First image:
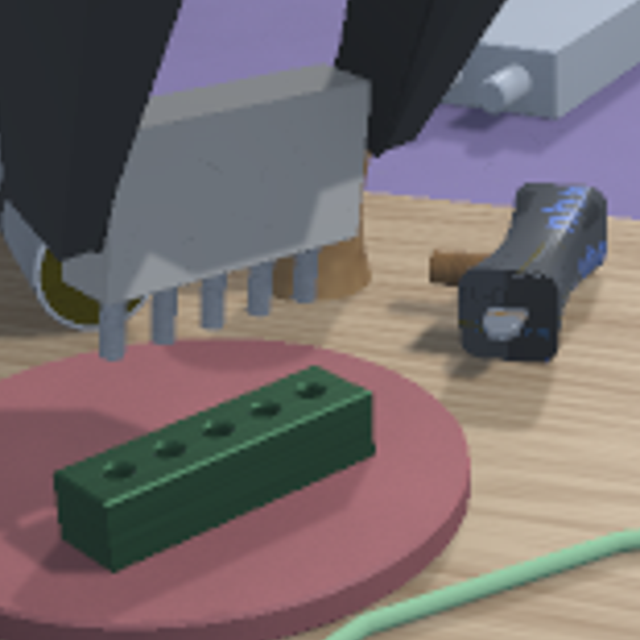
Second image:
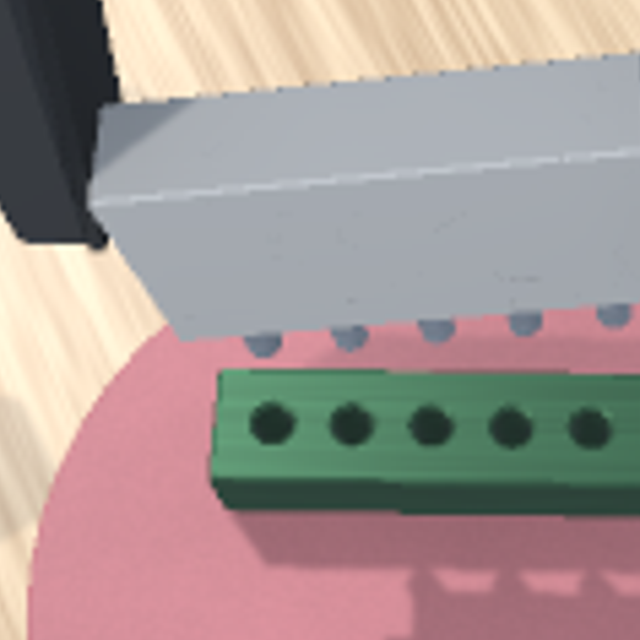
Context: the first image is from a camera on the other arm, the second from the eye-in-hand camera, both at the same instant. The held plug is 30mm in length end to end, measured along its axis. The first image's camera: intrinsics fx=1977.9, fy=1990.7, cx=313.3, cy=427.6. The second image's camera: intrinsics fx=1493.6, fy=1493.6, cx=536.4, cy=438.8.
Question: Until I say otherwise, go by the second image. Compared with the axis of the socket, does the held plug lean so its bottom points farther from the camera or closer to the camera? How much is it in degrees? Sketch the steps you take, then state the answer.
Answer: If it were straight, the held plug would be seen about 25° from end-on
It's seen about 31° from end-on
Its top leans 31 - 25 = 6° farther from the camera, so its bottom points closer to the camera
Final answer: 6° closer
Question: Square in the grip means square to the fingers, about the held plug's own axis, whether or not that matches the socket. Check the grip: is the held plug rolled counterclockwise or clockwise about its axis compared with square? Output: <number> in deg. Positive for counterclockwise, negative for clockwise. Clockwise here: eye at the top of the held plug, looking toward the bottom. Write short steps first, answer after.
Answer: Across its bottom, its midline runs from (249, 344) to (631, 312)
Square in the fingers, that would run from (250, 335) to (631, 321)
So it's rolled about 3° counterclockwise
Final answer: 3
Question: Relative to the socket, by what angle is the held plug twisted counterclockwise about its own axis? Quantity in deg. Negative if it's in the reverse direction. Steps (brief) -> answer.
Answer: Across its bottom, its midline runs from (249, 344) to (631, 312)
Matched to the socket, that would run from (250, 335) to (631, 322)
So it's rolled about 3° counterclockwise
Final answer: 3
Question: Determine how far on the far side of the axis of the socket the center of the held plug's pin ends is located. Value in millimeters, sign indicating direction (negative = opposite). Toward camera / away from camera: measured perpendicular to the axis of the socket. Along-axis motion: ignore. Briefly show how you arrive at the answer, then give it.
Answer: The second image: bottom at (438, 328), socket at (432, 425)
The first image: bottom at (211, 325), socket at (217, 429)
Let g be the gap along the axis, d the offset away from the second image's camera, and s the offset to the right in the second image
s ≈ 2.2 mm
In the second image it looks 8.5 mm out along the axis: 0.37 g + 0.93 d - 0.02 s = 8.5
In the first image it looks 13.1 mm out along the axis: 0.89 g - 0.31 d - 0.34 s = 13.1
Solving: g = 16.5 mm, d = 2.6 mm
Final answer: 2.6
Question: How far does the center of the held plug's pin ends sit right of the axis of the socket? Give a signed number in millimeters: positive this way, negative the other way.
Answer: 2.2
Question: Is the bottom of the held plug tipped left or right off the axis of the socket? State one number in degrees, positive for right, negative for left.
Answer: 5
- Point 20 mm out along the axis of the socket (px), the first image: (205, 290)
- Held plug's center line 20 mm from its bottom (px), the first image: (220, 176)
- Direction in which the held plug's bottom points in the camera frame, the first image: [-0.08, 0.89, 0.45]
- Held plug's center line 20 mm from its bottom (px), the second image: (394, 205)
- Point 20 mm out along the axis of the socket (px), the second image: (415, 342)
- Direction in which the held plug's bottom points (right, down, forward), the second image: [0.11, 0.42, 0.90]
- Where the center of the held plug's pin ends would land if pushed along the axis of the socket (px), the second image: (449, 397)
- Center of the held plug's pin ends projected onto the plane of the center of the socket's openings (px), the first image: (220, 440)
